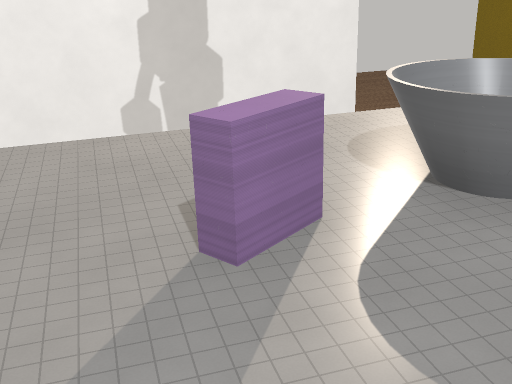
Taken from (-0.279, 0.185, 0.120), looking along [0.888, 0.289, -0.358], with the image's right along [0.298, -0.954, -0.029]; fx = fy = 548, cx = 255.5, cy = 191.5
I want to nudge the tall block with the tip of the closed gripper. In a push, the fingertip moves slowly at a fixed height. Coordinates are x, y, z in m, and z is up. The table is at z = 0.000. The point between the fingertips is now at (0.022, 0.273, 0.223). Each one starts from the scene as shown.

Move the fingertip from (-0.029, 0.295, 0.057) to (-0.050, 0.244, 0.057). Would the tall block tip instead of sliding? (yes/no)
yes

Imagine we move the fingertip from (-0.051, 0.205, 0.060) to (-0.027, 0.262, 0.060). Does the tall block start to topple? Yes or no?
Yes

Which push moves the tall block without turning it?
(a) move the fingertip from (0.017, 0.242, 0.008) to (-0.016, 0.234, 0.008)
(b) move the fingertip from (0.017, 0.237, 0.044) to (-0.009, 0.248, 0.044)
(b)
